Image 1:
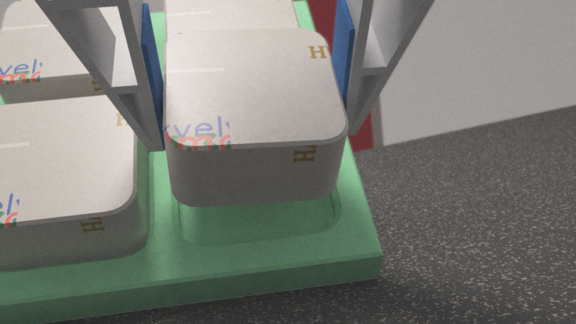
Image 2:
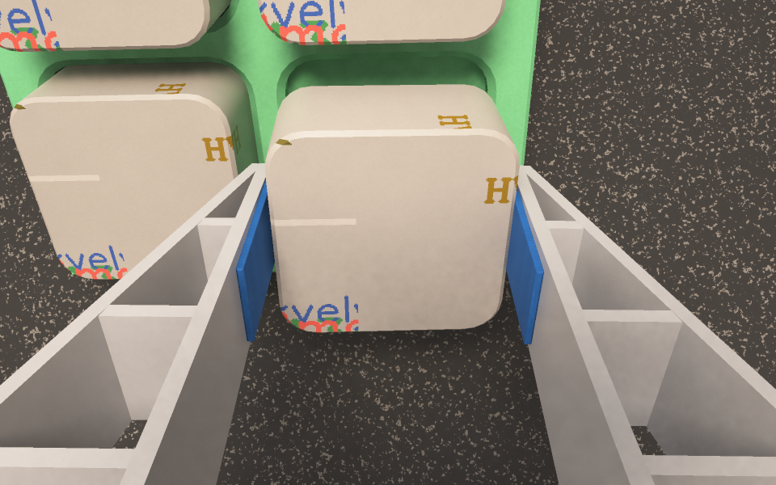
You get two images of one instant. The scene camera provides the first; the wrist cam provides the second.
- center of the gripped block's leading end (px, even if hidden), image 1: (250, 142)
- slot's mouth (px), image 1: (251, 173)
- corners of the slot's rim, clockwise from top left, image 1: (173, 127), (312, 113), (341, 225), (179, 245)
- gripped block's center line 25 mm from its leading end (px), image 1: (251, 85)
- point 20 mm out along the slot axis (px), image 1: (249, 133)
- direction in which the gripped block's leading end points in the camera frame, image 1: [-0.06, 0.65, 0.76]
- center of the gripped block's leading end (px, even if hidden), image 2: (387, 183)
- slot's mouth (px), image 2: (387, 156)
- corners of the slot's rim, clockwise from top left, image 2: (280, 62), (490, 58), (479, 236), (300, 238)
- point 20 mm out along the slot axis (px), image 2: (386, 192)
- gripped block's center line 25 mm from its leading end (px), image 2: (392, 238)
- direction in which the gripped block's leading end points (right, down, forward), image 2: [-0.04, -0.55, 0.83]
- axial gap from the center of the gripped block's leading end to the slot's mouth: 16 mm
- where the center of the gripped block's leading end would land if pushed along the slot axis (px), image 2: (387, 156)
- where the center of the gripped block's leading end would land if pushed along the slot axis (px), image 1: (251, 173)
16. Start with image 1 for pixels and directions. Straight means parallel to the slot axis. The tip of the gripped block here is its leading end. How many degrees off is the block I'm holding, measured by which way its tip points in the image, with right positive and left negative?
-3°
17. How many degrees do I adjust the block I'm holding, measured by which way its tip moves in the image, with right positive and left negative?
3°
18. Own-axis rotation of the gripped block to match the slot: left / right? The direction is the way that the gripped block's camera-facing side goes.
right
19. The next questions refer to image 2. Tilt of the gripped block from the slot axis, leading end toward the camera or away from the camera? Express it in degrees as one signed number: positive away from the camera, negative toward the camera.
0
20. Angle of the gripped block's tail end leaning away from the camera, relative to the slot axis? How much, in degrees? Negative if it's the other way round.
0
